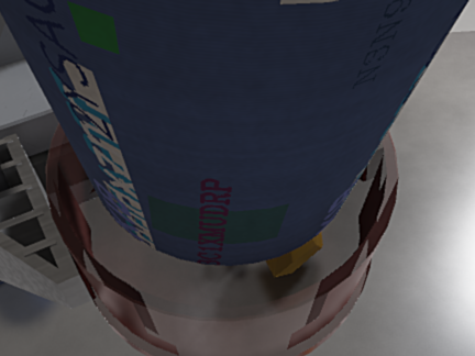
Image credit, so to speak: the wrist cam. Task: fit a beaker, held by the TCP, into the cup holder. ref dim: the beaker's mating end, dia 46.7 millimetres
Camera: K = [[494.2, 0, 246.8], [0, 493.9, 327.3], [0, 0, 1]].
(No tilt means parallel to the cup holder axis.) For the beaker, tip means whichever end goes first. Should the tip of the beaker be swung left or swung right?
It should be swung right.
